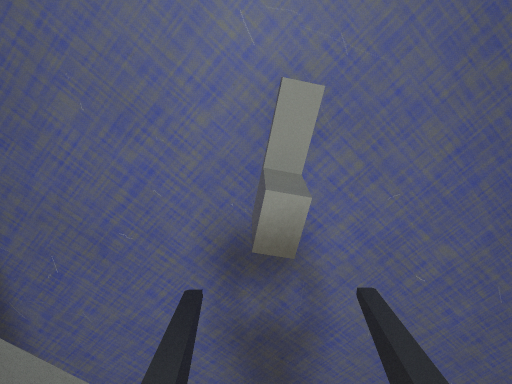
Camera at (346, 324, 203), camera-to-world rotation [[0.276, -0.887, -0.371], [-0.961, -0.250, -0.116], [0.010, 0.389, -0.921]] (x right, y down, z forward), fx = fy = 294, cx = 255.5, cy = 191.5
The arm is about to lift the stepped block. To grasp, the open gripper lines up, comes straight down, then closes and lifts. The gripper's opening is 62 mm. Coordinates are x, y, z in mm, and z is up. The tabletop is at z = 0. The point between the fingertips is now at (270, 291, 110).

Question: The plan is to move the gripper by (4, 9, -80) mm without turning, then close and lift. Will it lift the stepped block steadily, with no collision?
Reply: Yes
